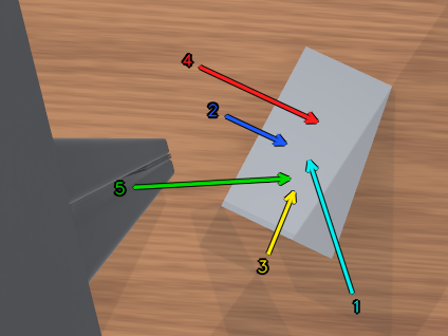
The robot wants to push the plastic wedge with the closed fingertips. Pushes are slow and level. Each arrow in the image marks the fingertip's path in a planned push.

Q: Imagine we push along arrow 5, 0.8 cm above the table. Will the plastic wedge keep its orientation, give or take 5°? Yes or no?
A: No

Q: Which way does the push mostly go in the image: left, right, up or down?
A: right

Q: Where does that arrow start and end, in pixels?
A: From (134, 187) to (288, 178)
